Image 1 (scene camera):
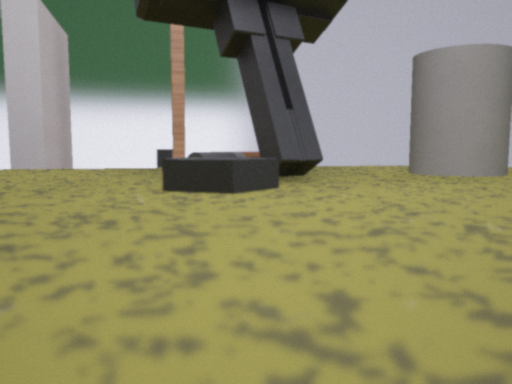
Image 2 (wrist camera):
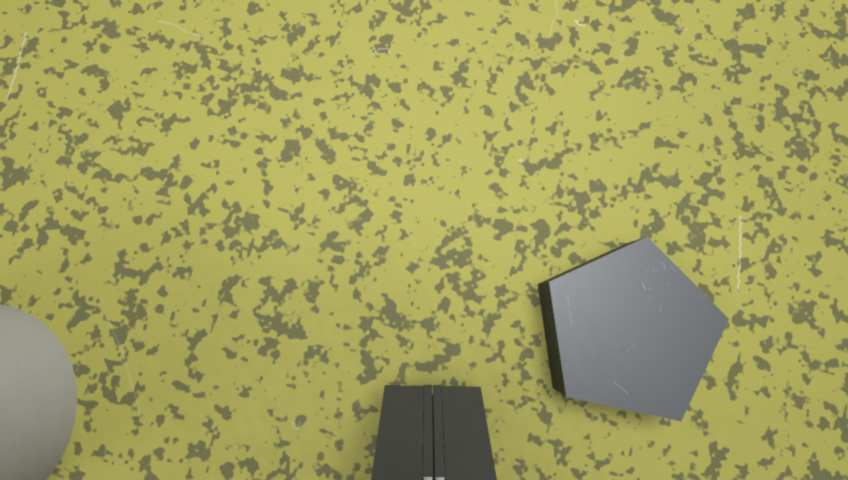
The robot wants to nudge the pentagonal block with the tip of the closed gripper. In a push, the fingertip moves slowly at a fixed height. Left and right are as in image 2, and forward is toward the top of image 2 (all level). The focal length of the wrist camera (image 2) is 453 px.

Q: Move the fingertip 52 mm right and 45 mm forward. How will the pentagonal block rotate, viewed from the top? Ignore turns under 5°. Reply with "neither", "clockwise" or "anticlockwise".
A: clockwise

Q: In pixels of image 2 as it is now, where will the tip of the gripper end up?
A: (598, 264)

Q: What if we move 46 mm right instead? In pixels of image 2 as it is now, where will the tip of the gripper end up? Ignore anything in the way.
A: (588, 415)
